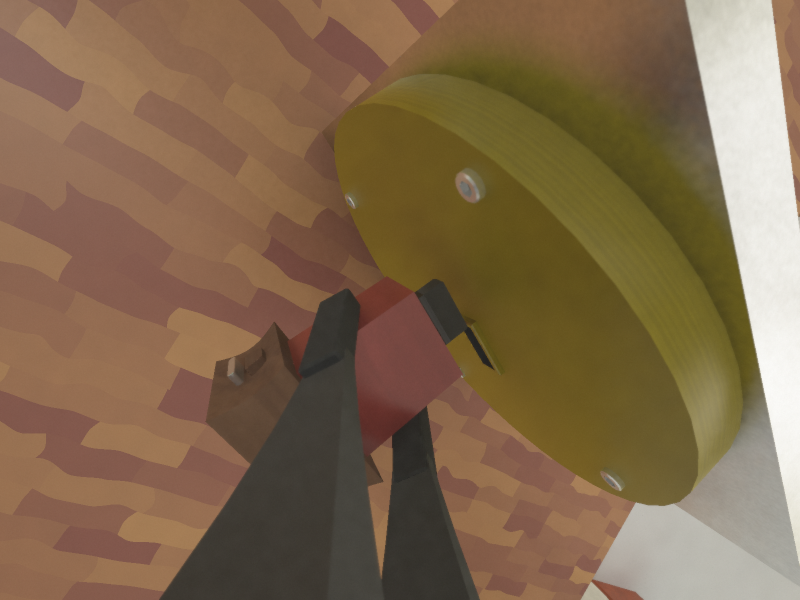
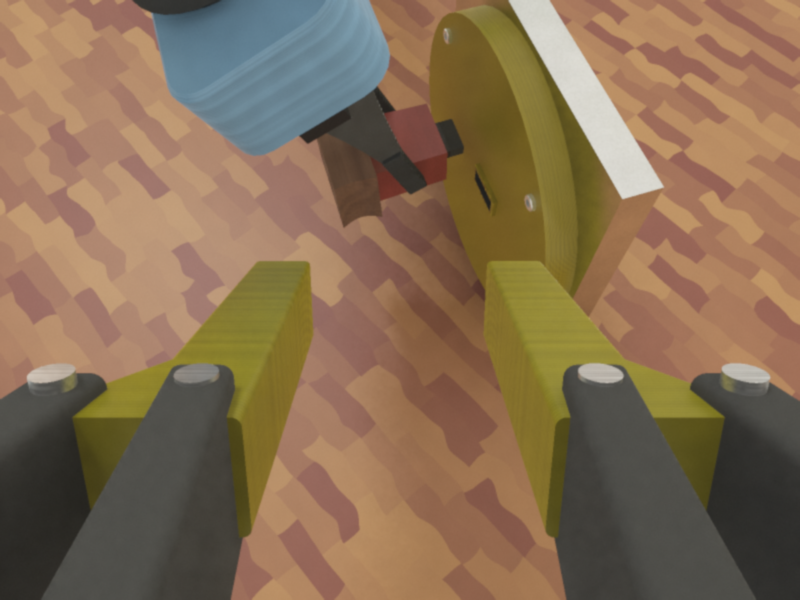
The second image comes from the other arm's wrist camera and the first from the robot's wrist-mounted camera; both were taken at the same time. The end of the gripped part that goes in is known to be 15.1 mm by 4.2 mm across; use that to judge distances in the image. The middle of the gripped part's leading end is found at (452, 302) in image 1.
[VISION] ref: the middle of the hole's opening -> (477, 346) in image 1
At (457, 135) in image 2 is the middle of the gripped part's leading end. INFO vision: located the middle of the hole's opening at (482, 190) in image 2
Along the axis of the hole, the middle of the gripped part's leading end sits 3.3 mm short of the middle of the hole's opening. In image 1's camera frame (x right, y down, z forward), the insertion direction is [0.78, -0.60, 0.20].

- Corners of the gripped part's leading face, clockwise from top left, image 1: (436, 278), (443, 281), (467, 326), (459, 321)
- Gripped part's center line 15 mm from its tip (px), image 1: (405, 338)
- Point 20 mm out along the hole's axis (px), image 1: (426, 389)
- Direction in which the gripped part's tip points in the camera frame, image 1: [0.80, -0.58, 0.16]
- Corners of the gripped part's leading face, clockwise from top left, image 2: (452, 119), (463, 146), (463, 152), (452, 125)
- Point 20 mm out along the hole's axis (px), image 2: (436, 203)
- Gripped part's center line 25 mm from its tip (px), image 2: (399, 152)
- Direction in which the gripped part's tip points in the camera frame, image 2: [0.95, -0.29, 0.08]
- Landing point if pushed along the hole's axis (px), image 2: (465, 133)
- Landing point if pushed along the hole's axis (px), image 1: (461, 295)
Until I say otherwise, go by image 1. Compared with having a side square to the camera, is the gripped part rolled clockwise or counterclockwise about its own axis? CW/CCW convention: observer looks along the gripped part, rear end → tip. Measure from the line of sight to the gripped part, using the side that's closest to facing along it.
Clockwise
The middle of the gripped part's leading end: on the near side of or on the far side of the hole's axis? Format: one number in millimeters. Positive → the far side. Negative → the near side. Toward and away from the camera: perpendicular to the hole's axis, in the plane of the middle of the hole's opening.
-20.2
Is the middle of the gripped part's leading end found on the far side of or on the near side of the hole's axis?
Near side
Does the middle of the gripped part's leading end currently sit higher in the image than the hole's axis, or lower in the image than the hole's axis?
Higher
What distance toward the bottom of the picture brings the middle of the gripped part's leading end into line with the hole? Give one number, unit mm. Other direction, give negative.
13.5
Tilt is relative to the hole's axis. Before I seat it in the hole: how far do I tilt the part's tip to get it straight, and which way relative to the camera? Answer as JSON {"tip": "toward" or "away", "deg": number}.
{"tip": "away", "deg": 2}
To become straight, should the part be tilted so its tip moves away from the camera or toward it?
It should be tilted so its tip moves away from the camera.
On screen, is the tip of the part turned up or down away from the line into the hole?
down
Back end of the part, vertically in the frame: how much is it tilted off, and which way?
2°, up
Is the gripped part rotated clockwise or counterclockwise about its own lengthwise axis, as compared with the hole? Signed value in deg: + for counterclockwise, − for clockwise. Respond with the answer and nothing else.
-2
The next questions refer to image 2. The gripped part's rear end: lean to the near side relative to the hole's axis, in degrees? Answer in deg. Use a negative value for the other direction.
-3
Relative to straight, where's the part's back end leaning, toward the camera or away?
It's leaning away from the camera.
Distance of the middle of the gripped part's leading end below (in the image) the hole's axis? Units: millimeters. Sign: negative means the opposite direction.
-23.8
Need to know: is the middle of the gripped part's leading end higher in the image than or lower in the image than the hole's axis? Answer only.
Higher
